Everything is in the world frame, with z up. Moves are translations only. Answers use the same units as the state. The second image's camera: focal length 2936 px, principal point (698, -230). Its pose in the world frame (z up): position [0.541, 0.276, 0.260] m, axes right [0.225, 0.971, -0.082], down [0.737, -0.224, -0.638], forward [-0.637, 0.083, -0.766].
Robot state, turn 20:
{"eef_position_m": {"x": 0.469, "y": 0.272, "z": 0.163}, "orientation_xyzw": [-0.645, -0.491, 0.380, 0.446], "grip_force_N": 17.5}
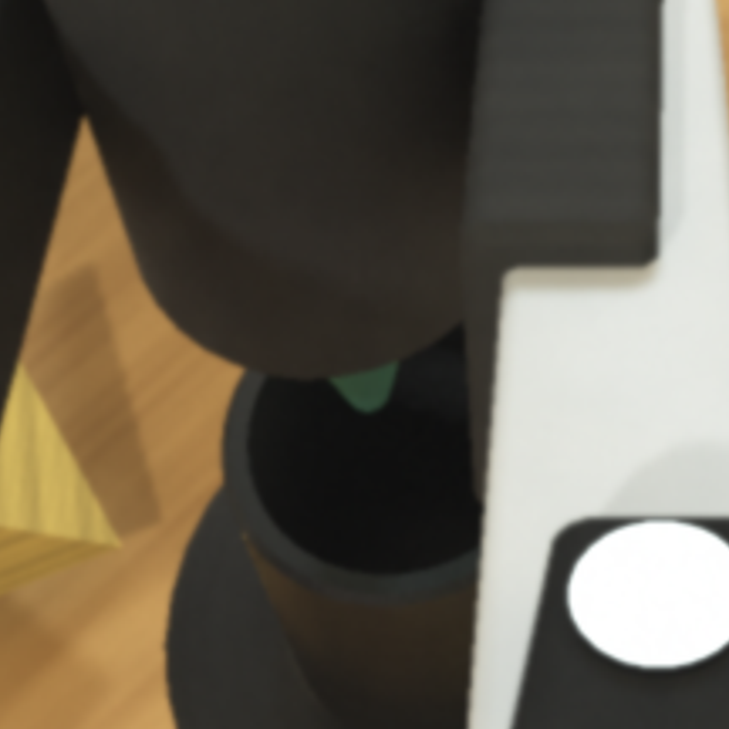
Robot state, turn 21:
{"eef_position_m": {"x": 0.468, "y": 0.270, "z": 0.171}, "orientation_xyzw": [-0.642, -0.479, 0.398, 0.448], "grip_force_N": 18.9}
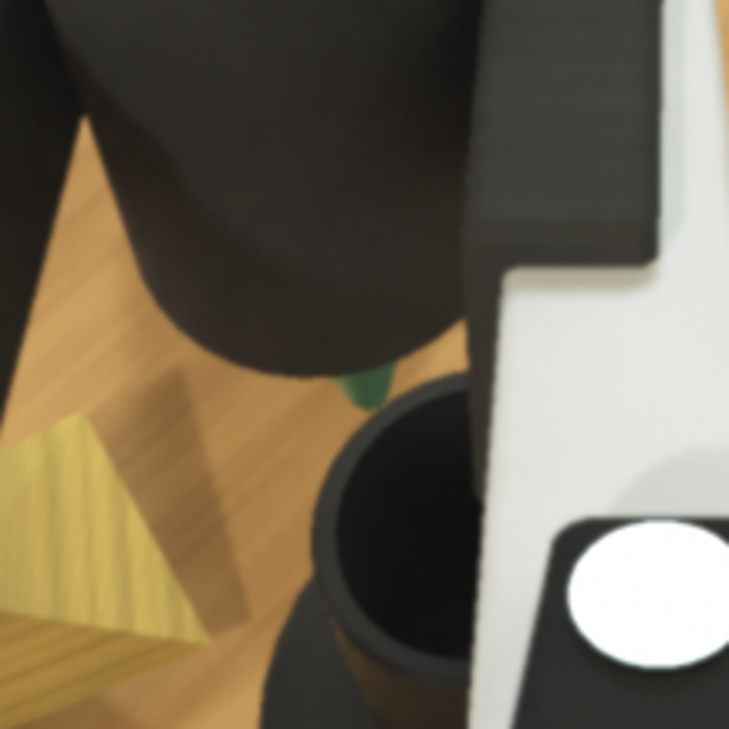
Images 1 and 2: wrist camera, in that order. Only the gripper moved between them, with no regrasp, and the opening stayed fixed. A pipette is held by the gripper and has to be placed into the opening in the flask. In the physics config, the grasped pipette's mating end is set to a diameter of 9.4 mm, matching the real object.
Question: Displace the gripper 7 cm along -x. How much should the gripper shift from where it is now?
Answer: {"x": -0.070, "y": 0.000, "z": 0.000}
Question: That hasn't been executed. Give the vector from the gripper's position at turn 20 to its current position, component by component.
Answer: {"x": -0.001, "y": -0.002, "z": 0.008}
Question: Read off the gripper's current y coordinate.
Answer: 0.270 m
